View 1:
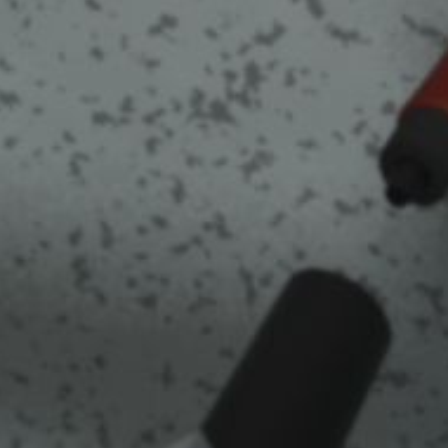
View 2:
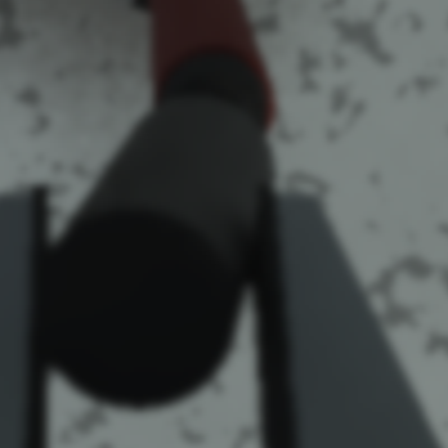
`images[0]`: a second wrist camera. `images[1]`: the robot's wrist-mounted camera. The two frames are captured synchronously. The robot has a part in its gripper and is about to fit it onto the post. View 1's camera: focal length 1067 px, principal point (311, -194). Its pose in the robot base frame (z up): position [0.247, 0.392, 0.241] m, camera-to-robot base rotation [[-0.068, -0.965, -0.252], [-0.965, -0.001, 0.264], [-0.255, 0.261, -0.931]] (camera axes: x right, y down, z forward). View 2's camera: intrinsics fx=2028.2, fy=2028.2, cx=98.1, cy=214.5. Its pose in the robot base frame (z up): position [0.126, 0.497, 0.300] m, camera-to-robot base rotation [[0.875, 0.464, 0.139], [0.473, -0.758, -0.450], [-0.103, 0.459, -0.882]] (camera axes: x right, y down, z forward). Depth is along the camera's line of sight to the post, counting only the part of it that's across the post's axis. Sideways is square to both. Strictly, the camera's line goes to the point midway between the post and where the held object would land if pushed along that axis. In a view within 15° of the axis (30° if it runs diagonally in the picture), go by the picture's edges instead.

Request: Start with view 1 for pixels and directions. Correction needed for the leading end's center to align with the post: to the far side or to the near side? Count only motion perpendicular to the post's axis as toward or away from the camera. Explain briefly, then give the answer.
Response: Leading end at (338, 313), post at (395, 197)
Gap along the axis ≈ 19.1 mm
Pushed straight on, it lands at (404, 214)
Its miss has a component of 8.5 px to the far side
Scale that way ≈ 5.46 px/mm
Offset = 8.5 / 5.46 = 1.6 mm
Answer: near side
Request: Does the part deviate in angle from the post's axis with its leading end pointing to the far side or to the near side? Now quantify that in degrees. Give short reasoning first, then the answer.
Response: Leading end at (338, 313)
10 mm back along its center line: (300, 383)
If it were straight, that would be at (296, 374)
The difference has a component of 4.3 px to the far side
At about 5.72 px/mm, that's 4.3 / 5.72 = 0.8 mm
Its back end leans asin(0.8 / 10) = 5° that way, so its leading end points to the near side
Answer: 5° to the near side
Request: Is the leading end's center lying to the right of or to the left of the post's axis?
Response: right
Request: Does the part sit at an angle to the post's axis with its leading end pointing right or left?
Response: left
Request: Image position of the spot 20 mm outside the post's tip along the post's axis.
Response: (325, 298)
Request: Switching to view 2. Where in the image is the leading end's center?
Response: (197, 173)
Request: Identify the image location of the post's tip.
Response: (219, 133)
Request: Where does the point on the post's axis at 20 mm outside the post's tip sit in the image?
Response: (227, 178)
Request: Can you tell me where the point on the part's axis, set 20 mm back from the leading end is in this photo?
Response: (174, 223)
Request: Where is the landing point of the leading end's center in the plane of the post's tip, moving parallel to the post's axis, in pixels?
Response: (192, 130)
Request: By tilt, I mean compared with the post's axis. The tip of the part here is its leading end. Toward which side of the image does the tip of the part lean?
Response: Right
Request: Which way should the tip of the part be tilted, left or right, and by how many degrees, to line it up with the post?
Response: Left, 7 degrees
